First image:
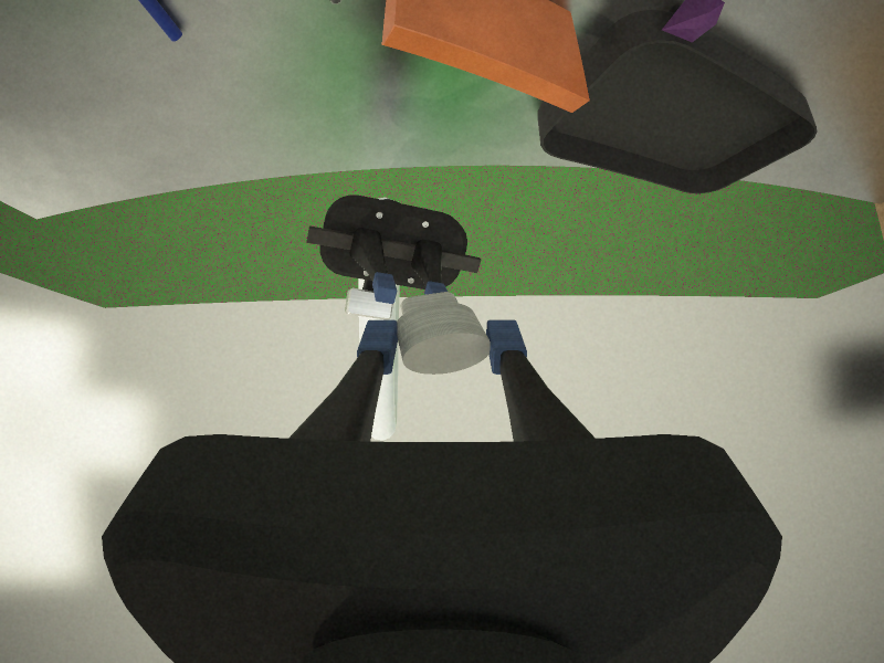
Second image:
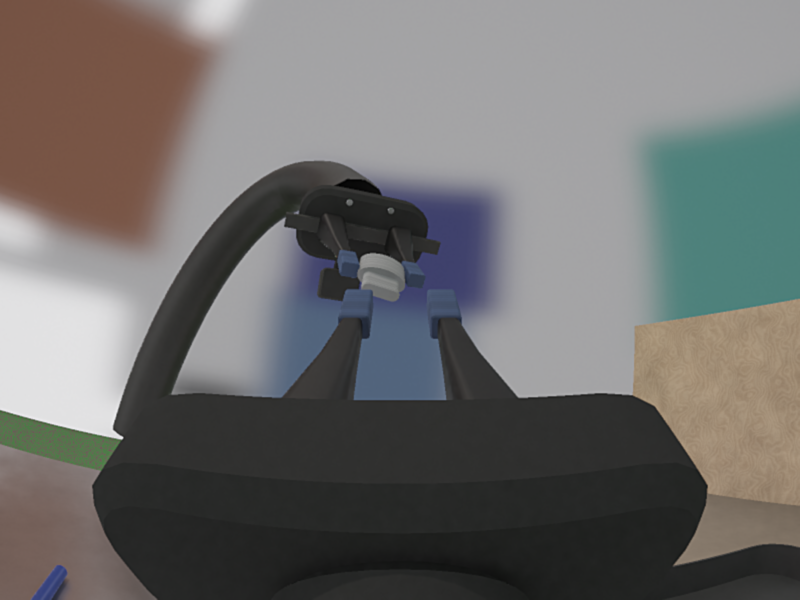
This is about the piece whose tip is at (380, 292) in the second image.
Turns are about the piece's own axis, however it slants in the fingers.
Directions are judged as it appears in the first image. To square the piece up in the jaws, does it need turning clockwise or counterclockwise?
clockwise
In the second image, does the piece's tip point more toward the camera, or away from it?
toward
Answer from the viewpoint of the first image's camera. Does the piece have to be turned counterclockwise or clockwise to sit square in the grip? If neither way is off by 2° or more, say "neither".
clockwise
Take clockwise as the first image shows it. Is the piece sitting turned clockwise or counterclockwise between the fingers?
counterclockwise
